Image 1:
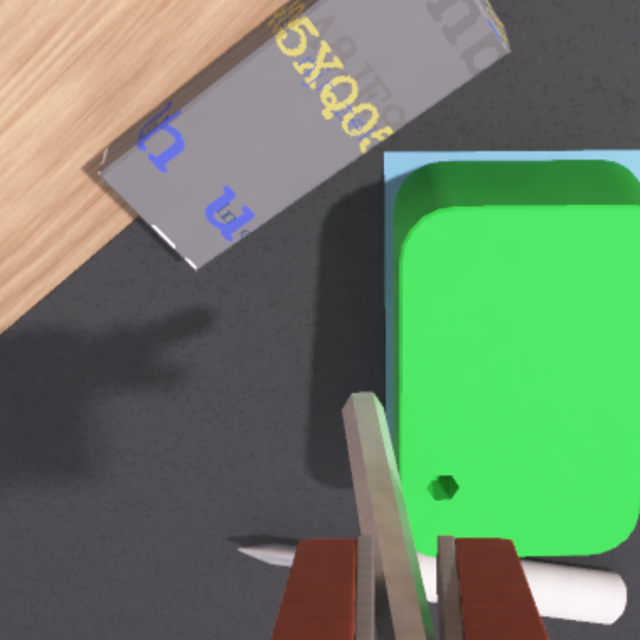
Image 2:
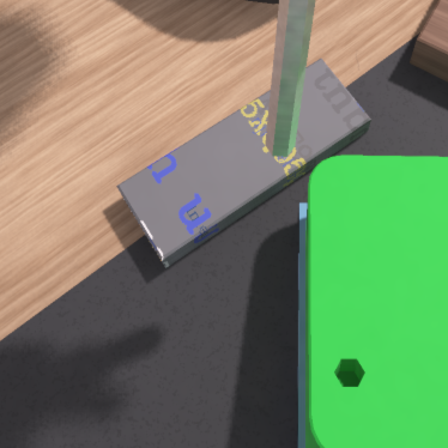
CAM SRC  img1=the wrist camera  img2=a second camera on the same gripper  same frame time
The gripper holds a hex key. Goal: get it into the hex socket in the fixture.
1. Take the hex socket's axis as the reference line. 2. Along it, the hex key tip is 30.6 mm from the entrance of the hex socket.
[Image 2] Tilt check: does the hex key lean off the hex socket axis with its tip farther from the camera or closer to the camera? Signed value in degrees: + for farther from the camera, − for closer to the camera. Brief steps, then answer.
If it were straight, the hex key would be seen about 35° from end-on
It's seen about 37° from end-on
Its back end leans 37 - 35 = 2° farther from the camera, so its tip points closer to the camera
So: -2
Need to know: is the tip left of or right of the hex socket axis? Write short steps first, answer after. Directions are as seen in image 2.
Tip at (279, 146), hex socket at (349, 372)
Gap along the axis ≈ 30.6 mm
Pushed straight in, it lands at (279, 222)
Its miss has a component of 81.2 px left
Scale that way ≈ 4.62 px/mm
Offset = 81.2 / 4.62 = 17.6 mm
So: left
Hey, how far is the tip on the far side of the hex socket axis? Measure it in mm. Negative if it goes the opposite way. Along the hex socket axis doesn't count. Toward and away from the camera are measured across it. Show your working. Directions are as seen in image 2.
Image 2: tip at (279, 146), hex socket at (349, 372)
Image 1: tip at (362, 407), hex socket at (443, 487)
Let g be the gap along the axis, d the offset away from image 2's camera, and s the offset to the right in image 2
s ≈ -17.6 mm
In image 2 it looks 37.4 mm out along the axis: 0.34 g + 0.93 d + 0.14 s = 37.4
In image 1 it looks -13.2 mm out along the axis: 0.53 g - 0.82 d + 0.19 s = -13.2
Solving: g = 30.5 mm, d = 31.7 mm
So: 31.7
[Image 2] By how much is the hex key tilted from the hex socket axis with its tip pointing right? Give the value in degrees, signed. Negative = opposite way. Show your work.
Tip at (279, 146)
30 mm back along its center line: (292, 44)
If it were straight, that would be at (280, 47)
The difference has a component of 11.1 px right
At about 5.7 px/mm, that's 11.1 / 5.7 = 1.9 mm
Its back end leans asin(1.9 / 30) = 4° that way, so its tip points left
So: -4
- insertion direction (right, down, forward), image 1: [-0.05, -0.59, 0.81]
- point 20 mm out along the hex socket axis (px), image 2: (357, 332)
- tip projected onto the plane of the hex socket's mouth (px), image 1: (359, 322)
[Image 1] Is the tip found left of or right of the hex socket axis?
left
